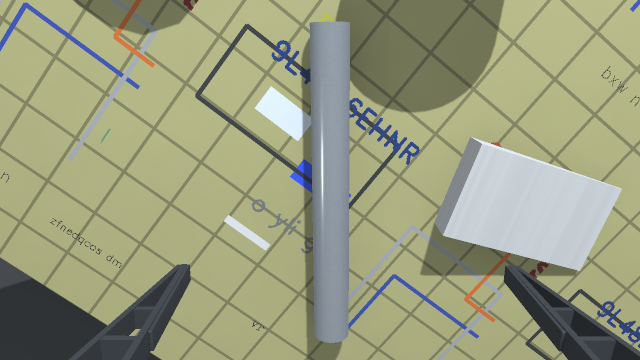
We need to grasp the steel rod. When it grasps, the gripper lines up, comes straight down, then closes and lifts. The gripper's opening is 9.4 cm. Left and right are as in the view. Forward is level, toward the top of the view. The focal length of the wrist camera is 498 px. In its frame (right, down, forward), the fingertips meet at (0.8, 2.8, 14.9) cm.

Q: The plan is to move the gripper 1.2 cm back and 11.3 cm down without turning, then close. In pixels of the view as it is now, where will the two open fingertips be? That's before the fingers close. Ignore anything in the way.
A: (244, 197) and (423, 198)

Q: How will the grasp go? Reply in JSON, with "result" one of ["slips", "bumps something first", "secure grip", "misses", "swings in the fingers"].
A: {"result": "misses"}
